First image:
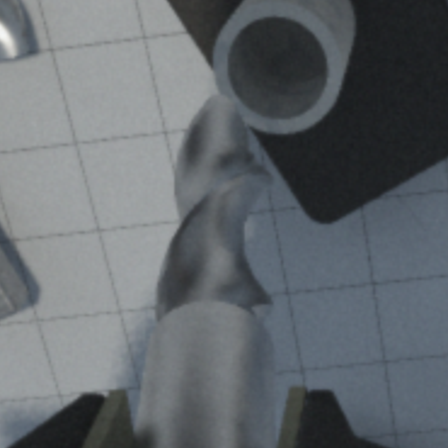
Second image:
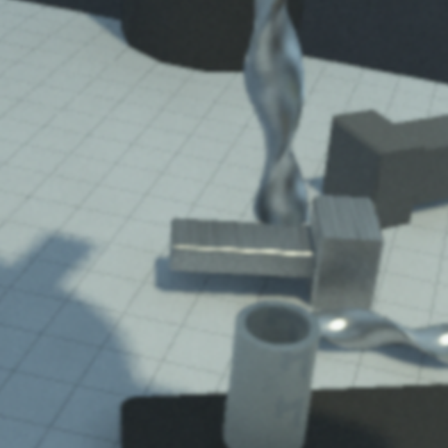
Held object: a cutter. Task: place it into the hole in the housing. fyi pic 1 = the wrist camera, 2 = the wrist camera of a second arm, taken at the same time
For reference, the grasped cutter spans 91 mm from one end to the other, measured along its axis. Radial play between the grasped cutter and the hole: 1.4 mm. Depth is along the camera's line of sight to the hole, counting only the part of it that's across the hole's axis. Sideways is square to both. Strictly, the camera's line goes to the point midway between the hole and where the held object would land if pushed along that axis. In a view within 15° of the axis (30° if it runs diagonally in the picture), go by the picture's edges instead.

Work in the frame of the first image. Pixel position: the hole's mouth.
(277, 69)
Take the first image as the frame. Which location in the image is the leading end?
(227, 137)
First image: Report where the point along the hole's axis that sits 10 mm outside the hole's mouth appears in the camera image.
(269, 86)
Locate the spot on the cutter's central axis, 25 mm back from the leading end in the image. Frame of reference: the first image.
(220, 226)
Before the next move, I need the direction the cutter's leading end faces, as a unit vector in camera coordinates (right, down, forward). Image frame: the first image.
[-0.09, -0.59, 0.81]
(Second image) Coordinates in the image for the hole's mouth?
(277, 324)
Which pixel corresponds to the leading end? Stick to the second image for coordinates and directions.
(281, 218)
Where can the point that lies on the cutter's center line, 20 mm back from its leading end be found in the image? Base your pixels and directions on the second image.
(277, 133)
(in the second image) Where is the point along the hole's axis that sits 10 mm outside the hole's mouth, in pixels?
(282, 286)
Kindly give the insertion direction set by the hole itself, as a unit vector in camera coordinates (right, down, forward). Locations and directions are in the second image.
[-0.13, 0.83, 0.54]
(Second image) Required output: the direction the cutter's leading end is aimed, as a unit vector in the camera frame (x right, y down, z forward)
[0.01, 0.80, 0.60]
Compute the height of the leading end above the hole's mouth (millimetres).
23.4 mm
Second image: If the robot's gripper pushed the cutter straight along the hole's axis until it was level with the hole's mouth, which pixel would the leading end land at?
(270, 311)
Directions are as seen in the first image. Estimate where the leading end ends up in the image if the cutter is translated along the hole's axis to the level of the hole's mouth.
(251, 92)
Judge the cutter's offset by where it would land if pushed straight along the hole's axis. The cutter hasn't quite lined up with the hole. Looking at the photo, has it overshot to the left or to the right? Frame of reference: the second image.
It has overshot to the left.
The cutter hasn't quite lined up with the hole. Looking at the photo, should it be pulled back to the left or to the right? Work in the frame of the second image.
It should be pulled back to the right.
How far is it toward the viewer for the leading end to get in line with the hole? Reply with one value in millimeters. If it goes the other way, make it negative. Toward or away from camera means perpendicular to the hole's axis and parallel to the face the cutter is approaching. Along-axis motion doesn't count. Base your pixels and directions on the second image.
4.7
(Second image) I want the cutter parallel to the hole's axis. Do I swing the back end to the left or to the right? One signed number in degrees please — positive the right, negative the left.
8.3
